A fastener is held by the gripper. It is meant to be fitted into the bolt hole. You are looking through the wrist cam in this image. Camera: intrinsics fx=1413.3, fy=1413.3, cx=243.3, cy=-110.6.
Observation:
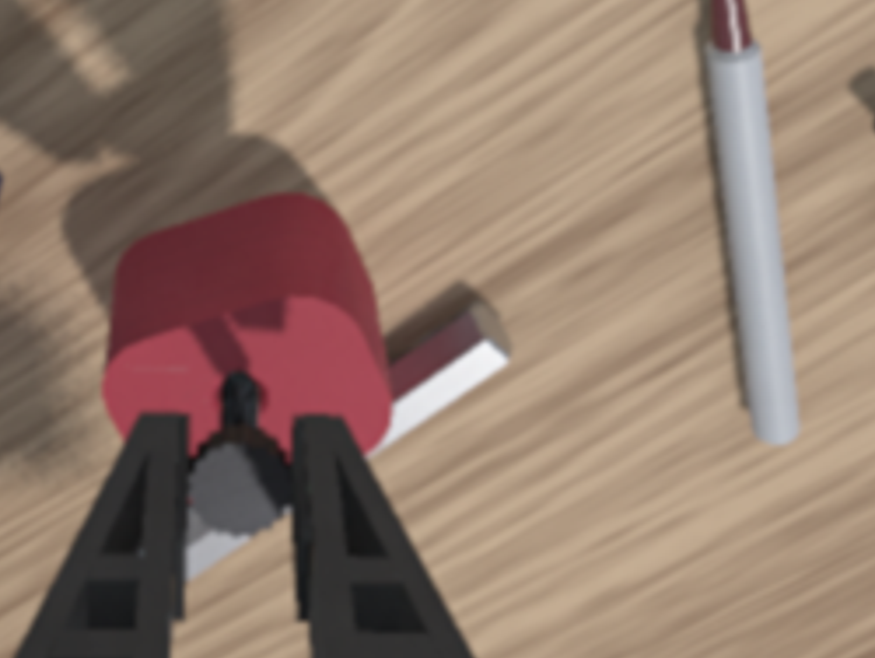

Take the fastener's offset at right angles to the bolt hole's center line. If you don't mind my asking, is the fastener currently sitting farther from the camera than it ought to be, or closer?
closer
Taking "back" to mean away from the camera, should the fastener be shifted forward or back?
back
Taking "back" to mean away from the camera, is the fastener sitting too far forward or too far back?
too far forward
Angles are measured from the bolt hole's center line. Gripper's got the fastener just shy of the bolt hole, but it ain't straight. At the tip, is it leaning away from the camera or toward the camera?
Away
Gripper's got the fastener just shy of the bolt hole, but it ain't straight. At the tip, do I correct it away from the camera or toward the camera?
Toward
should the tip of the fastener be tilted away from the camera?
no
